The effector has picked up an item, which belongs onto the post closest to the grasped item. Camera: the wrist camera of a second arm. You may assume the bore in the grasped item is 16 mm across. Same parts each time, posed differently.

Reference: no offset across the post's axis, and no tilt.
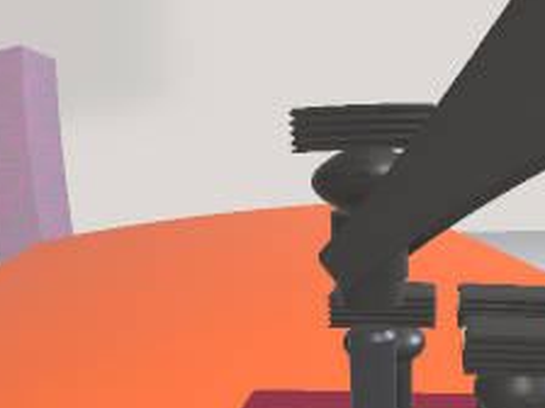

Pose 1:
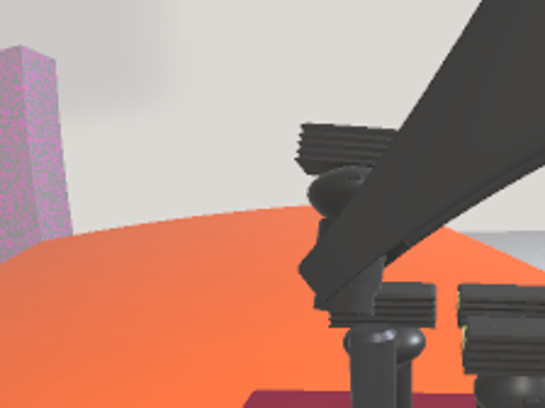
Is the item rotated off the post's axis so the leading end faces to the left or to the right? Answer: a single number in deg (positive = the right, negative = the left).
-9
